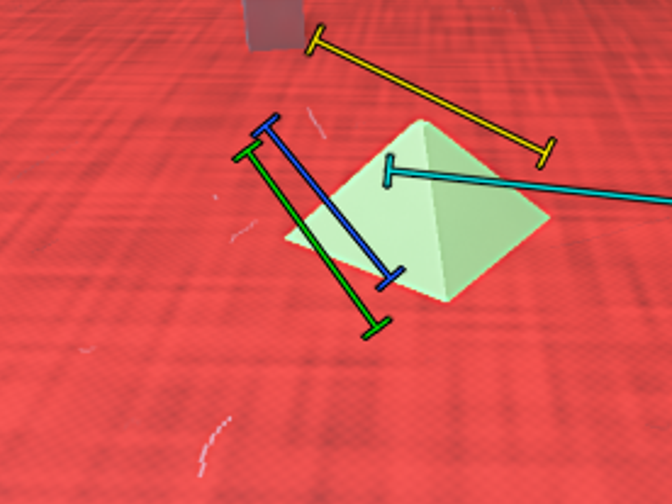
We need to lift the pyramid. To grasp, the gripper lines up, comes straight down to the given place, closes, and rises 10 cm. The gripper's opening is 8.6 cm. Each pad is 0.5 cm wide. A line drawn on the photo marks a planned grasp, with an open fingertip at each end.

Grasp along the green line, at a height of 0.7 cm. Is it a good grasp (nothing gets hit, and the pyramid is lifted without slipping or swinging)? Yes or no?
No
